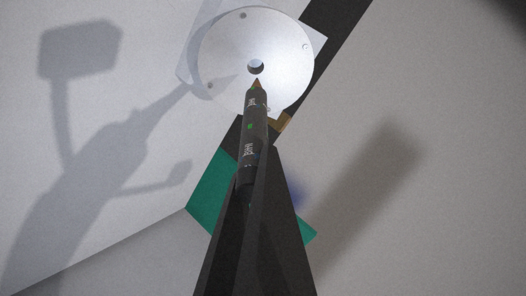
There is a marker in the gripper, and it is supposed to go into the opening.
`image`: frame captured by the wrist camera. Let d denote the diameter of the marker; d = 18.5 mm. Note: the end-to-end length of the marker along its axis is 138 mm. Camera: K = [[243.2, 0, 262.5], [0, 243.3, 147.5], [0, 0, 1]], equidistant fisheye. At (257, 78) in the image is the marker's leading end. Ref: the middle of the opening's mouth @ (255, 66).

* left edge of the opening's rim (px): (247, 67)
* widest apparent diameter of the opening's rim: 17 px
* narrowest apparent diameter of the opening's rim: 16 px
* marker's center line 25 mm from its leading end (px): (256, 90)
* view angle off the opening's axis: 18°
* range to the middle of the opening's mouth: 27.6 cm
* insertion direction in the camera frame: [-0.07, -0.60, 0.80]
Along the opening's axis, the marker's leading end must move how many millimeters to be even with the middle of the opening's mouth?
Can't tell exactly from this far: probably 17 to 45 mm. A closer look would settle it.
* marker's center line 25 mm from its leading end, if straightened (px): (258, 88)
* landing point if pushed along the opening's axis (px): (255, 66)
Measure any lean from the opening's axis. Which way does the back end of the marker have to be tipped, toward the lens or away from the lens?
Toward the lens
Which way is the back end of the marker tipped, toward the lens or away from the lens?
Away from the lens
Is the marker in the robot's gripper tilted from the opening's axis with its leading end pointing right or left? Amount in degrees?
4° right
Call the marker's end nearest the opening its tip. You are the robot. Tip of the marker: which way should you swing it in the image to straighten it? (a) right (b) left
b
